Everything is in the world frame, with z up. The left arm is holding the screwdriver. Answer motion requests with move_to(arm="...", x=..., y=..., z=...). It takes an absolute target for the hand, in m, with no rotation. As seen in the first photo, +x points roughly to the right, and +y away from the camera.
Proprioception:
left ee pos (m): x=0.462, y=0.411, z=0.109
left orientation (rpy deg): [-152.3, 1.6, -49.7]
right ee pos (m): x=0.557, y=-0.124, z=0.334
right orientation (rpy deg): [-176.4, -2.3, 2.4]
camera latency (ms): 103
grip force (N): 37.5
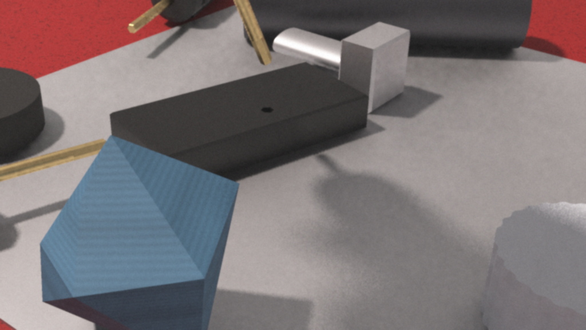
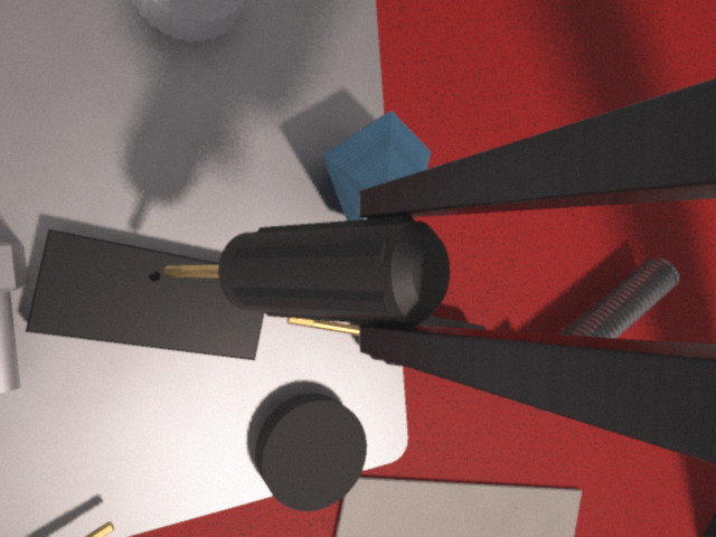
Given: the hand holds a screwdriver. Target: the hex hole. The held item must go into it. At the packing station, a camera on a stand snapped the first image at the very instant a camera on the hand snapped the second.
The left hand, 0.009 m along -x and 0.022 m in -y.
move_to(arm="left", x=0.453, y=0.389, z=0.109)
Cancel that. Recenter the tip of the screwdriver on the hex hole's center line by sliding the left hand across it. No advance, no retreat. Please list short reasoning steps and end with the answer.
Now at x=0.462, y=0.411, z=0.109
Move by x=0.001, y=0.003, z=0.000
x: 0.462 + 0.001 = 0.463
y: 0.411 + 0.003 = 0.414
z: 0.109 + 0.000 = 0.109
Answer: move_to(arm="left", x=0.463, y=0.414, z=0.109)
